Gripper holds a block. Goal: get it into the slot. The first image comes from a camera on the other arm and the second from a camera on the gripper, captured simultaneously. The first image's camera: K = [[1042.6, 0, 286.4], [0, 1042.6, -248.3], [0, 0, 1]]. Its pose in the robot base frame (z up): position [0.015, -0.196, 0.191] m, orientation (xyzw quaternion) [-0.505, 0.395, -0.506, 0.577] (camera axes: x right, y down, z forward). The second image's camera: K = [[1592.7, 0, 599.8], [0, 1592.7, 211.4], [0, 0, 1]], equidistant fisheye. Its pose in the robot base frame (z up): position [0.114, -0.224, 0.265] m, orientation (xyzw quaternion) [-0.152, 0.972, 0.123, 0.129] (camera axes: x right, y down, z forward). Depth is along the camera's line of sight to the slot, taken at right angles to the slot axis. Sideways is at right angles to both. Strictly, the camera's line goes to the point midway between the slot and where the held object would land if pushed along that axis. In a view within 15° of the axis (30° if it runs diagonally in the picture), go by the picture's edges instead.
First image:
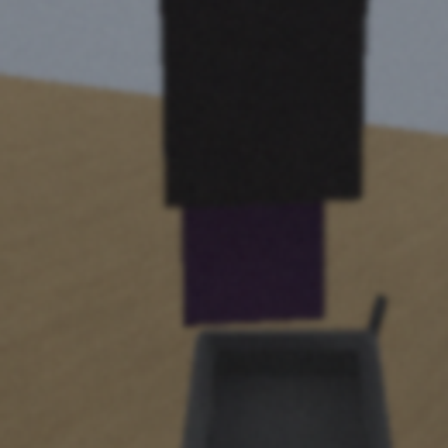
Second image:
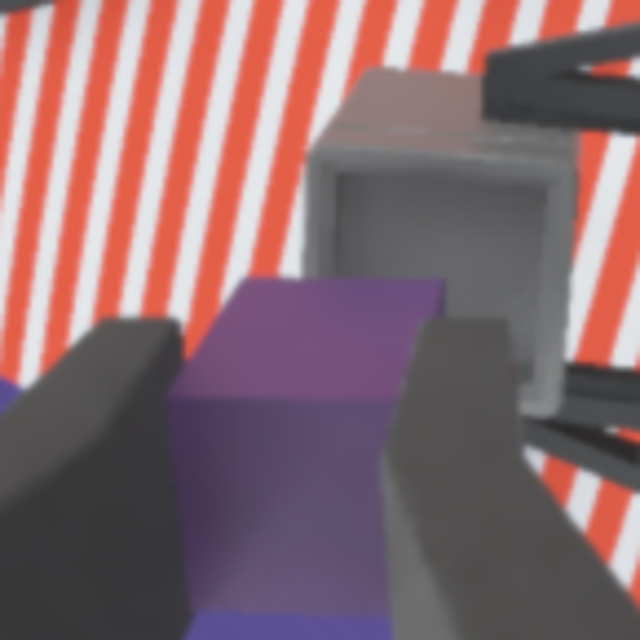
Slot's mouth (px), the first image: (286, 392)
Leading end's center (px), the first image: (250, 279)
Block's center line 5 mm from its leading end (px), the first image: (250, 243)
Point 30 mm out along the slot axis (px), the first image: (286, 167)
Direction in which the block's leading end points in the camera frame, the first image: [0.00, 0.99, 0.12]
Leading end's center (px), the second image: (347, 372)
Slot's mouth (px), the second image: (434, 284)
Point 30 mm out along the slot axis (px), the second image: (394, 419)
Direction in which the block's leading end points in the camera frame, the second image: [0.00, -0.29, 0.96]
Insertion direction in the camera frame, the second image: [0.00, -0.29, 0.96]
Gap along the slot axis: 11.2 mm
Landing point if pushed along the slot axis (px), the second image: (365, 326)
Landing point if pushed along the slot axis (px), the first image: (251, 358)
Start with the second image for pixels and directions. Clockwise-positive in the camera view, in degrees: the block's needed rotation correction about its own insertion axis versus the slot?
4.7°
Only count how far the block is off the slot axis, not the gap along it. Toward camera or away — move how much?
6.2 mm toward the camera.
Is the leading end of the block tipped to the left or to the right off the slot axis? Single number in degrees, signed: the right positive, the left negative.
0.0
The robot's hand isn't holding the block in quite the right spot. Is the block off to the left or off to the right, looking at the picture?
It's off to the left.
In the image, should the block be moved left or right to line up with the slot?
Right
